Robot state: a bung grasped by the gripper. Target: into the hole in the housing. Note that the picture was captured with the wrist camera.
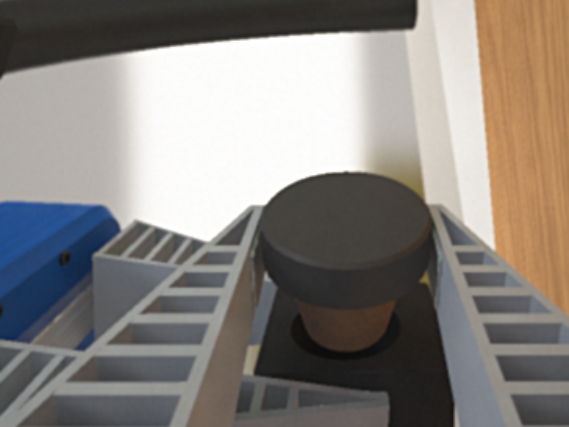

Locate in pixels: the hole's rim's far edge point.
[345, 296]

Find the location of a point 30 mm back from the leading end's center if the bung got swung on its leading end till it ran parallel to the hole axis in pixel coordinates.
[343, 219]

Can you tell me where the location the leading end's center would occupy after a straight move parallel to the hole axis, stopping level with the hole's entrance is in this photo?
[346, 332]

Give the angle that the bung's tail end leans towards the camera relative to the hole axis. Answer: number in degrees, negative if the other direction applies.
13.3

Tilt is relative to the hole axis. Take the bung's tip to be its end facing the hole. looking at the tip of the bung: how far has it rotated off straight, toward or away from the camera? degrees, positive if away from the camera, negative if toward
+13.3°

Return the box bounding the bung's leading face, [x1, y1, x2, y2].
[304, 288, 387, 351]

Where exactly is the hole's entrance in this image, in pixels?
[345, 325]

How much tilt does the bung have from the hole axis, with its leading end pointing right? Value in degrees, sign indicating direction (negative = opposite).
-1.1

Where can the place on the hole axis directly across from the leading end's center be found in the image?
[345, 310]

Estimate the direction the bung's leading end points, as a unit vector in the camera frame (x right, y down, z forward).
[0.00, 0.93, 0.36]

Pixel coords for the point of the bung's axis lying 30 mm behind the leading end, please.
[346, 231]

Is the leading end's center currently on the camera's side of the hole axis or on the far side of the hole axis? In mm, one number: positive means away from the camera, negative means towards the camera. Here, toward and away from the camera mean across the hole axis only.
-3.6

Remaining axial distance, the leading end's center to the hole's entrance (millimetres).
4.6 mm

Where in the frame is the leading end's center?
[346, 317]
